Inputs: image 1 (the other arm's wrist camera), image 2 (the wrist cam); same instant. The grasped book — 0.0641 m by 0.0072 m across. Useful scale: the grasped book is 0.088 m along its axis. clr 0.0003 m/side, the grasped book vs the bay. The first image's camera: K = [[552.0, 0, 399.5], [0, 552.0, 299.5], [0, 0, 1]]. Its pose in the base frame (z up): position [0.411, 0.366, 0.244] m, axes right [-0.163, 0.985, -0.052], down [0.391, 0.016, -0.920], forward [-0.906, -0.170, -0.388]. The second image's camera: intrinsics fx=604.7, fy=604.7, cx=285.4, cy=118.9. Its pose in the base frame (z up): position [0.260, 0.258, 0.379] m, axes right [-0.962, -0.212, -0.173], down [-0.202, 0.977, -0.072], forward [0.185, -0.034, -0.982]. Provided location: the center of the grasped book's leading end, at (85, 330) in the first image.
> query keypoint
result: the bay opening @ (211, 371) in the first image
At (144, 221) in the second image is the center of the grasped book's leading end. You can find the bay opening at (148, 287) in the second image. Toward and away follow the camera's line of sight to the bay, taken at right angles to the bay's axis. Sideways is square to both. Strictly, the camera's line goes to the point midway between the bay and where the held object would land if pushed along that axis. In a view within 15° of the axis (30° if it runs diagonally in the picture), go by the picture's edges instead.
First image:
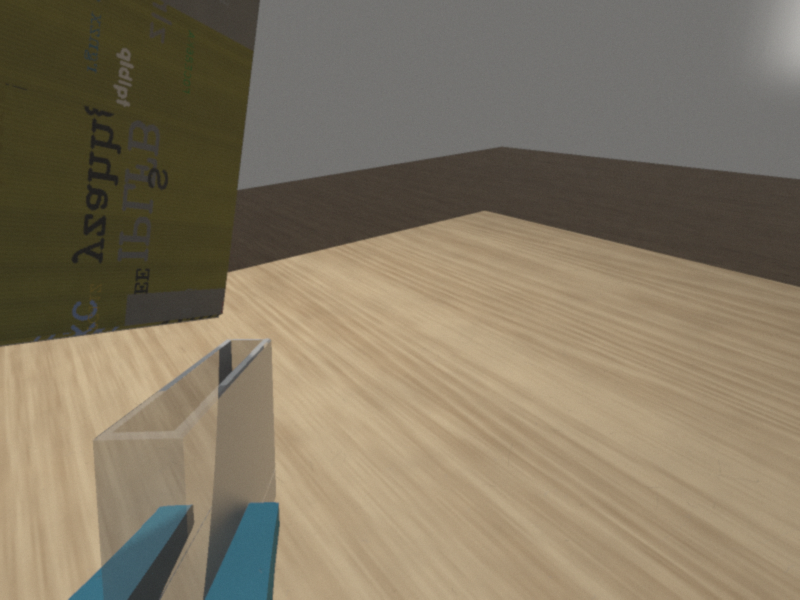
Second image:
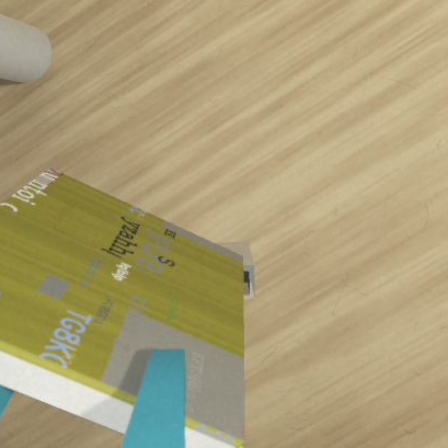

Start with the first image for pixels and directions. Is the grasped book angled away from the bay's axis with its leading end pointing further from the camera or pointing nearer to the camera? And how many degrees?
further, 5°
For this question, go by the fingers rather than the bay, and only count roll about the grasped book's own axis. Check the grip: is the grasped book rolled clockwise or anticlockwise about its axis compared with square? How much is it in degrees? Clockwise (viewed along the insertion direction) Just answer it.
clockwise, 28°
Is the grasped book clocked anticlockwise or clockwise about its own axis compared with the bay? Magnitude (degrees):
clockwise, 28°
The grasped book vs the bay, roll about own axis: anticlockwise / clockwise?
clockwise
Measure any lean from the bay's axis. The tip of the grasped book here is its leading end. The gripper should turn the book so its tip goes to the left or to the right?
So the tip goes to the right.
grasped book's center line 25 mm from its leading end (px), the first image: (97, 194)
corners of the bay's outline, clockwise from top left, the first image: (111, 432), (231, 340), (263, 339), (173, 431)
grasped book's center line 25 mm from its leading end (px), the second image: (129, 251)
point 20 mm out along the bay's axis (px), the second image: (140, 306)
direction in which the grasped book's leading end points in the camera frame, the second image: [-0.07, -0.15, 0.99]
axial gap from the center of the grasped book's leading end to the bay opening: 8.1 mm
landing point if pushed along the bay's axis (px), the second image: (147, 218)
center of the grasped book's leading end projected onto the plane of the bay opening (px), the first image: (88, 373)
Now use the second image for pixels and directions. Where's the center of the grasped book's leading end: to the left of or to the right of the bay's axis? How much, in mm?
left, 0.3 mm
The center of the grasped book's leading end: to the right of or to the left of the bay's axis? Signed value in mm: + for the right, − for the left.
-0.3
